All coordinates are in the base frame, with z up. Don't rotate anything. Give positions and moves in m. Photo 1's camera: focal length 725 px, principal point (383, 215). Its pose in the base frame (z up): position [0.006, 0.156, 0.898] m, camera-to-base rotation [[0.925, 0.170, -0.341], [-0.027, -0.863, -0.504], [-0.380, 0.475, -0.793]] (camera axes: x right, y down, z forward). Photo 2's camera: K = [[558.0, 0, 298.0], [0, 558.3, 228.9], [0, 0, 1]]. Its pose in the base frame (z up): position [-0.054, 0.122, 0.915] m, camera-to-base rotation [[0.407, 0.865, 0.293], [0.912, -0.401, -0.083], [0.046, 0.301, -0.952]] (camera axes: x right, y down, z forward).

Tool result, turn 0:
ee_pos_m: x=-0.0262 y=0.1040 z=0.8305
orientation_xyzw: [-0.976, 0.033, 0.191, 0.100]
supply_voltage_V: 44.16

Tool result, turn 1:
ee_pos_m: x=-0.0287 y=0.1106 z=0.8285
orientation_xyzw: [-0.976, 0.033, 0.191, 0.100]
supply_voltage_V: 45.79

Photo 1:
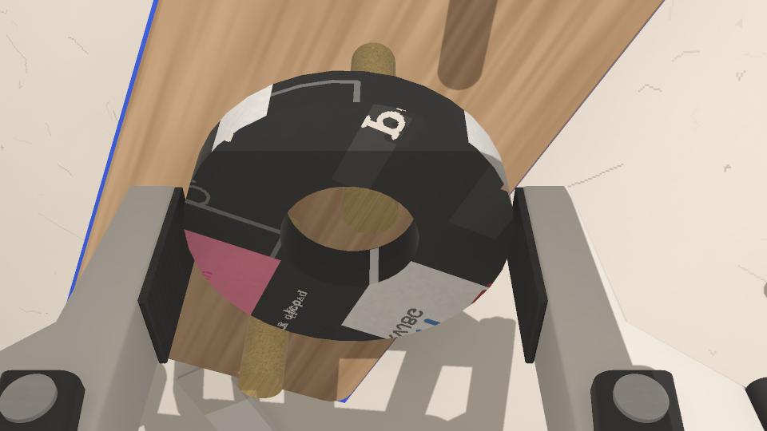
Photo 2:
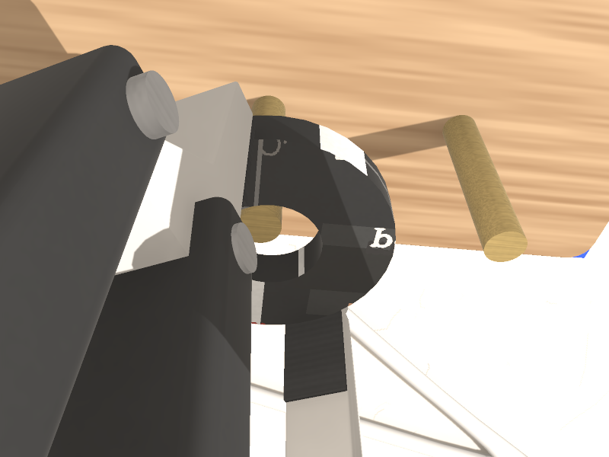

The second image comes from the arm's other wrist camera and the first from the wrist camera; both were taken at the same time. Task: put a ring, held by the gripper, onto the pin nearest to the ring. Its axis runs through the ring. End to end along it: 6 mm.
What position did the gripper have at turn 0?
x=-0.0262 y=0.1040 z=0.8305
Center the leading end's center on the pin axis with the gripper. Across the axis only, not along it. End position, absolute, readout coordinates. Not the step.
x=-0.0269 y=0.1076 z=0.8271
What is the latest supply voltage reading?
45.79 V
